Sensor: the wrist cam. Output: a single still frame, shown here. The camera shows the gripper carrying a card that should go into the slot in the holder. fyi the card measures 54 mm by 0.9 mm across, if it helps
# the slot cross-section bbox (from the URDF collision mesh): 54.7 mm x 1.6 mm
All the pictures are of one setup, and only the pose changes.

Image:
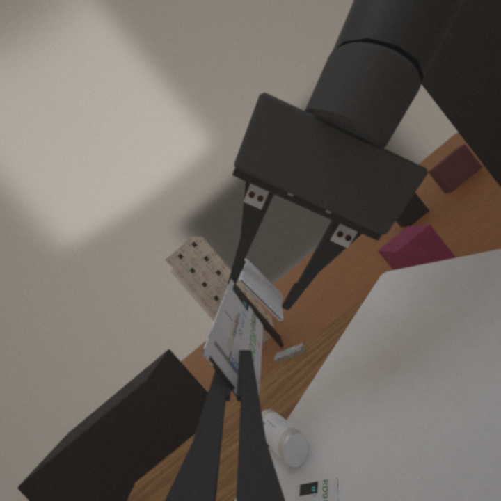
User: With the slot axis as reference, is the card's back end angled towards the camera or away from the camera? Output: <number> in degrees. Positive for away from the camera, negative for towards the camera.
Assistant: 0.5
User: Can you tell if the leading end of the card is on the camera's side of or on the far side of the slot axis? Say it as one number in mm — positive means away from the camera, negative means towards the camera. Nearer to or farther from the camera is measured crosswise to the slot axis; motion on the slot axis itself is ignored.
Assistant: -2
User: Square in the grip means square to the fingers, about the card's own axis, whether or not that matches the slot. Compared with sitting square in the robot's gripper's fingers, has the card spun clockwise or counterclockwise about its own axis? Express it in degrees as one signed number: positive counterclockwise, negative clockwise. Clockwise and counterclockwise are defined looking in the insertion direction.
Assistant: 30.4
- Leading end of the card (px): [247, 303]
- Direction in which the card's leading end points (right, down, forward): [0.08, -0.32, 0.94]
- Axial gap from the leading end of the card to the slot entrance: 10 mm

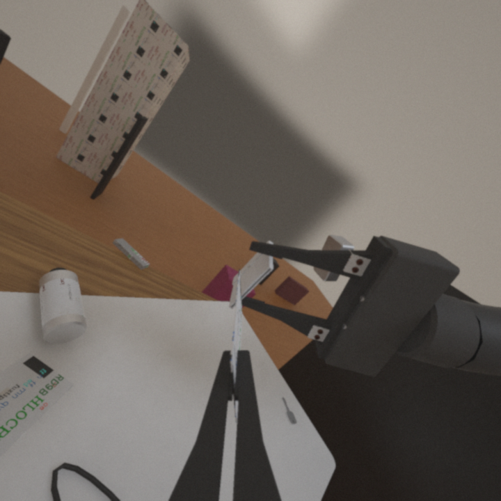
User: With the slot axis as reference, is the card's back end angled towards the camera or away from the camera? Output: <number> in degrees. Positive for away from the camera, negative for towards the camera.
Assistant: -1.4
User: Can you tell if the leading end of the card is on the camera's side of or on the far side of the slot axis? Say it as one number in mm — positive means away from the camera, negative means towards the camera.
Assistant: 7
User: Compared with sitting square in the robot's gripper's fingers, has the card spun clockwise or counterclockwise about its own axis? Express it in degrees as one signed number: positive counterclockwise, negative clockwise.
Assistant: 0.1
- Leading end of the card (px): [240, 295]
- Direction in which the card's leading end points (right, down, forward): [0.00, -0.44, 0.90]
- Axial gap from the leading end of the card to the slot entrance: 1 mm

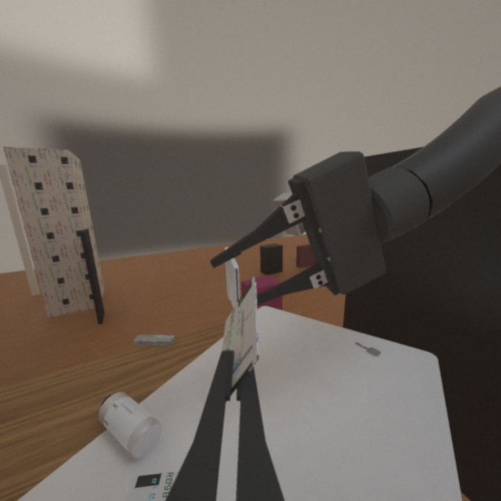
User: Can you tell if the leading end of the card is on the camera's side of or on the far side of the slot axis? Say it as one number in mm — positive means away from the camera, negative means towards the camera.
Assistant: -4
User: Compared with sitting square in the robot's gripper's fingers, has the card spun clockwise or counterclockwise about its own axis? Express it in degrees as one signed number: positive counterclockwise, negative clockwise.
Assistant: -29.8
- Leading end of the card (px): [240, 298]
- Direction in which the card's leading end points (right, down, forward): [0.00, -0.39, 0.92]
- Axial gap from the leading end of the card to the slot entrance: 13 mm

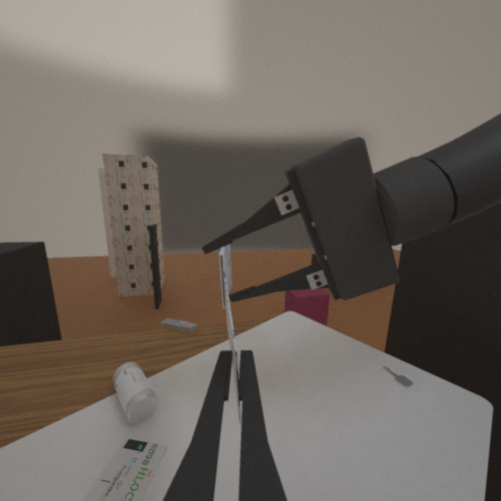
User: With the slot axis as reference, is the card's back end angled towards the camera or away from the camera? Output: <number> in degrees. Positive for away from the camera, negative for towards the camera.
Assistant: 0.7
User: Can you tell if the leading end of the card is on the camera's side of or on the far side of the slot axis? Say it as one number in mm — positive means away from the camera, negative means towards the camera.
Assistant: 4
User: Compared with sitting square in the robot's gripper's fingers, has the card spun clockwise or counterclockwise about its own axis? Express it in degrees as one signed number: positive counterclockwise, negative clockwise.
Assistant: -0.3
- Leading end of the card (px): [225, 298]
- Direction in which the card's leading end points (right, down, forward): [-0.18, -0.40, 0.90]
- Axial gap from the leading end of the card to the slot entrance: 19 mm

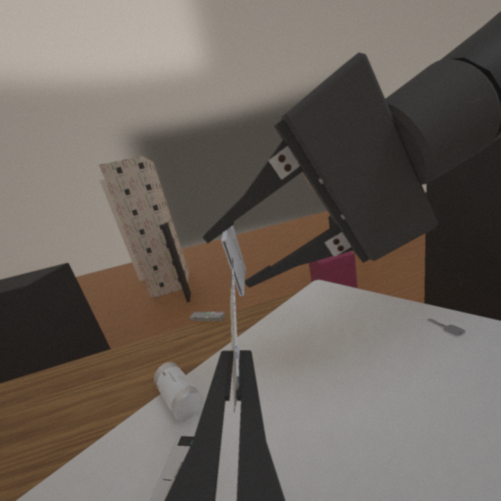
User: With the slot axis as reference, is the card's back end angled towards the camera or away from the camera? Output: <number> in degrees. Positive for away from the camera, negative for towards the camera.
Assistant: 15.5
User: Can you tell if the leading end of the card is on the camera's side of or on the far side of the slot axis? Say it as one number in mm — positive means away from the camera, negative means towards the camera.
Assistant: 6
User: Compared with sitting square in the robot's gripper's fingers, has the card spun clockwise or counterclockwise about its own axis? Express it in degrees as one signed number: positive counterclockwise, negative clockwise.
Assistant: -5.6
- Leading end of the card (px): [231, 281]
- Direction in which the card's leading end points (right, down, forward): [-0.09, -0.67, 0.73]
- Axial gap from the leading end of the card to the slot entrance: 8 mm
